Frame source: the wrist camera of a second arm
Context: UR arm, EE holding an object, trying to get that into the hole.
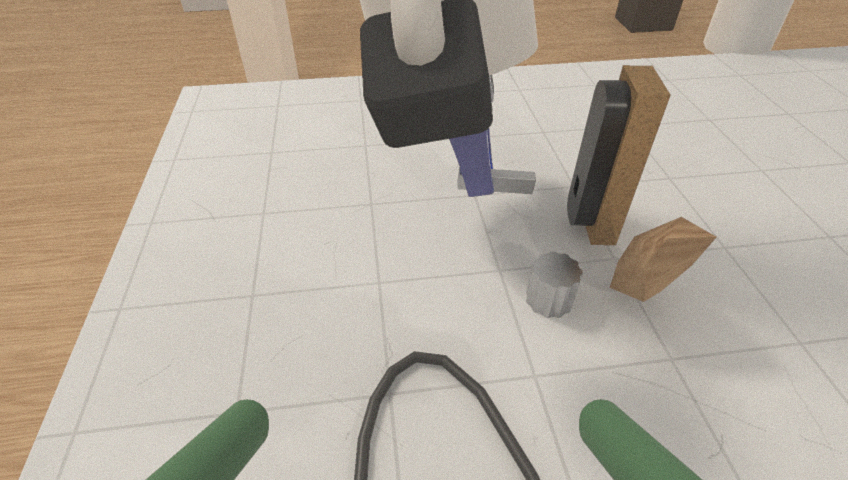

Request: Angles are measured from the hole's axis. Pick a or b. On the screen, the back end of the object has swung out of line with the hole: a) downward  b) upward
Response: b
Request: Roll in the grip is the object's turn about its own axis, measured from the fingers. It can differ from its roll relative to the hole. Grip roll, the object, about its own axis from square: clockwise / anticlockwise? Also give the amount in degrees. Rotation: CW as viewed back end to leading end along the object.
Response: Clockwise, 11.2 degrees
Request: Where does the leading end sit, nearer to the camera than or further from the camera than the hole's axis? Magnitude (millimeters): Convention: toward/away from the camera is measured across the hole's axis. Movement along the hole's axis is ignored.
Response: Further, 1.8 mm
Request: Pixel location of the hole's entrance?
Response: (576, 186)
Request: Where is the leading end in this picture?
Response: (533, 183)
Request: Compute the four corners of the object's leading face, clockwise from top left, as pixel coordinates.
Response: (535, 170), (536, 179), (532, 195), (531, 186)
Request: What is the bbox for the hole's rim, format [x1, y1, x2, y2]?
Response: [573, 173, 579, 199]
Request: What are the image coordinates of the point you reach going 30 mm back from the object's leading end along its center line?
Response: (474, 179)
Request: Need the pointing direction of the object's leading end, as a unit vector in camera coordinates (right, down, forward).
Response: [1.00, 0.07, -0.01]
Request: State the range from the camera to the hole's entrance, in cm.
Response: 26.8 cm
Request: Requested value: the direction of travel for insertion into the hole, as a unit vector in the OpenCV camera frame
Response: [1.00, 0.03, -0.03]
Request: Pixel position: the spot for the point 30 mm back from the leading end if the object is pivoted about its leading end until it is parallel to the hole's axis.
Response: (473, 181)
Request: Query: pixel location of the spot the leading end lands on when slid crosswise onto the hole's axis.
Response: (534, 185)
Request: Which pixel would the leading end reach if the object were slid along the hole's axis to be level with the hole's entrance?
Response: (575, 184)
